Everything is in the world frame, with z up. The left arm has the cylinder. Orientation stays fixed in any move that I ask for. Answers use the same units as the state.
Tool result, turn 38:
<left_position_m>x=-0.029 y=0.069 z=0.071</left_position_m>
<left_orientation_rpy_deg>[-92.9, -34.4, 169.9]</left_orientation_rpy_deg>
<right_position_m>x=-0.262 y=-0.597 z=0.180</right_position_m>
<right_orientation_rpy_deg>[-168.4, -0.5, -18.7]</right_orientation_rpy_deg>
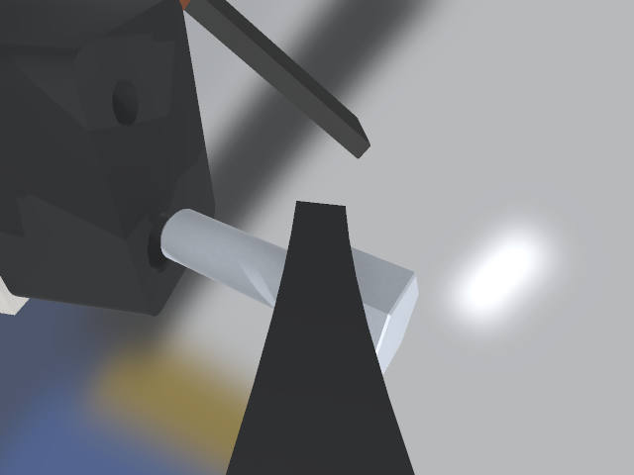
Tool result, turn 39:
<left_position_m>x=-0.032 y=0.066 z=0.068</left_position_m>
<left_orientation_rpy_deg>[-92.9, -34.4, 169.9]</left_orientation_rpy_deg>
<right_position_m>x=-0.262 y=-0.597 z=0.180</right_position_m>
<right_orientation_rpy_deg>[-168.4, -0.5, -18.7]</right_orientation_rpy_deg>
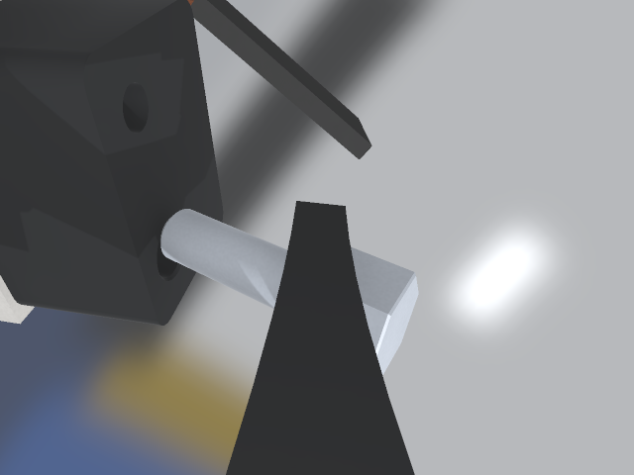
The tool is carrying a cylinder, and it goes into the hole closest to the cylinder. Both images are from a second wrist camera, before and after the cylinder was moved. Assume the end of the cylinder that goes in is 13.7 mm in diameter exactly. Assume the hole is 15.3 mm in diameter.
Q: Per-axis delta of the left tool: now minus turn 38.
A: x=-0.003 y=-0.003 z=-0.003

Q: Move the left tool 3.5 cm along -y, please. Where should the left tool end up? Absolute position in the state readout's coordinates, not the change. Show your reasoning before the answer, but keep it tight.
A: Now at x=-0.032 y=0.066 z=0.068
Move by x=0.000 y=-0.035 z=0.000
x: -0.032 + 0.000 = -0.032
y: 0.066 - 0.035 = 0.031
z: 0.068 + 0.000 = 0.068
Answer: x=-0.032 y=0.031 z=0.068
